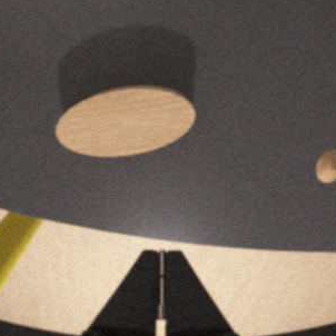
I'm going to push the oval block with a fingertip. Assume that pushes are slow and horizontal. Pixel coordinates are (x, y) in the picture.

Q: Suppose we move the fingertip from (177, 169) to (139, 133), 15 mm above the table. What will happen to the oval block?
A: It slides along with almost no turn.
